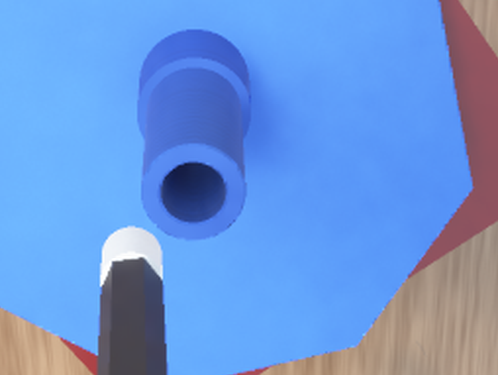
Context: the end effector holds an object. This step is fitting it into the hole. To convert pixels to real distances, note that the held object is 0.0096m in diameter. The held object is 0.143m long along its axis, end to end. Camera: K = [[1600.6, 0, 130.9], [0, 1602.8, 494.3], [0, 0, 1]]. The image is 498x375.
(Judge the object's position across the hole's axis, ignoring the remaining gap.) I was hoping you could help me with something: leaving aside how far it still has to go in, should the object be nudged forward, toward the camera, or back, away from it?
back
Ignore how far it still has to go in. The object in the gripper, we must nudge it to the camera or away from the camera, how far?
Away from the camera, 8.9 mm.
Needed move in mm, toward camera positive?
-8.9 mm
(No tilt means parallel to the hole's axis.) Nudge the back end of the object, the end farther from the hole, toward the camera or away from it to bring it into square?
Away from it
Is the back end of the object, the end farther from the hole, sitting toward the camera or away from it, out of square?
Toward the camera
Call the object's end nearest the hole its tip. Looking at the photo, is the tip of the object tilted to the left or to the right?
To the left.
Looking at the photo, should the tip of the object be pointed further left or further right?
It should be pointed further right.
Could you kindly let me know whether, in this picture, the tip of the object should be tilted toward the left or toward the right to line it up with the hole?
The tip should be tilted toward the right.
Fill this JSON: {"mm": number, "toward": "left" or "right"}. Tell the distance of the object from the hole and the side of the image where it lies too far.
{"mm": 10.2, "toward": "left"}
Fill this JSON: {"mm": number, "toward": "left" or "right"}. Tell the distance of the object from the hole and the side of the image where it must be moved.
{"mm": 10.2, "toward": "right"}
